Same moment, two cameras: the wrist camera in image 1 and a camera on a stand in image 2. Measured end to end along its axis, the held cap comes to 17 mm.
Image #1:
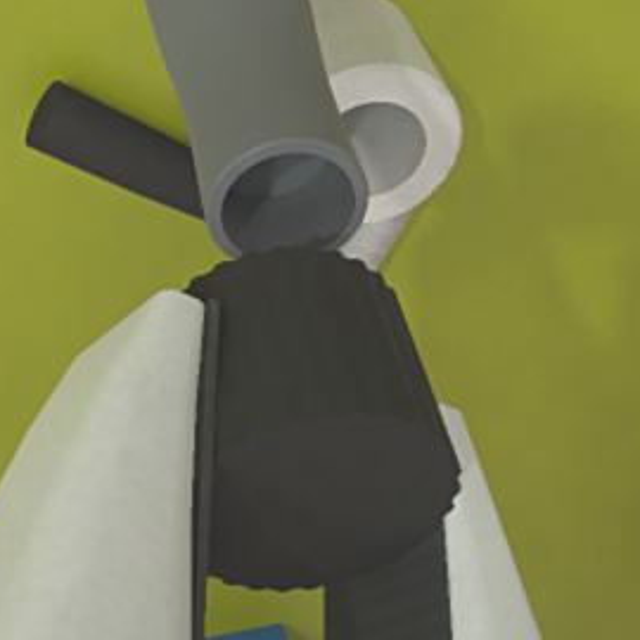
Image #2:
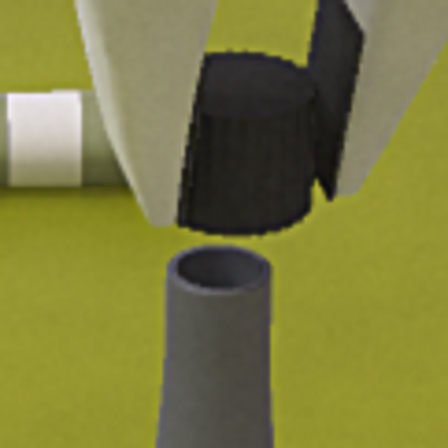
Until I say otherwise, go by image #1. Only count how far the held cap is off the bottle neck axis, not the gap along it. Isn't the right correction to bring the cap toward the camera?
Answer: Yes
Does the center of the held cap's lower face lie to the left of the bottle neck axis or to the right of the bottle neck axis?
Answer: left
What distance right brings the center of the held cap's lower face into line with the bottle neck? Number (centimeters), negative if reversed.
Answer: 0.38
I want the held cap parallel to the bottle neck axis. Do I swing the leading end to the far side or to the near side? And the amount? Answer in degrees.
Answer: 0°
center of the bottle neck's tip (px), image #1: x=288, y=209
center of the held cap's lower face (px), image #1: x=277, y=344
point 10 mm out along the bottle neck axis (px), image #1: x=310, y=284
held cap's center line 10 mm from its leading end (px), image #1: x=299, y=437
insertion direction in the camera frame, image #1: [-0.13, -0.48, 0.87]
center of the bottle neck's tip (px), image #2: x=219, y=268
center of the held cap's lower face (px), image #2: x=235, y=201
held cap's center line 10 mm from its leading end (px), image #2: x=236, y=132
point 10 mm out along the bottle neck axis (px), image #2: x=221, y=201
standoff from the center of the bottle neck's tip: 1.24 cm
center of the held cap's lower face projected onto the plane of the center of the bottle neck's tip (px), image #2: x=232, y=284
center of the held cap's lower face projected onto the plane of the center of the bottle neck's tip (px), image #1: x=254, y=247
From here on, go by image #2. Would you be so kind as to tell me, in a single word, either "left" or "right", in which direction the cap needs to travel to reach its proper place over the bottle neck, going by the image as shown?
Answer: left
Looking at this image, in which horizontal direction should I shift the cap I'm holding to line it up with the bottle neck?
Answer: To the left.
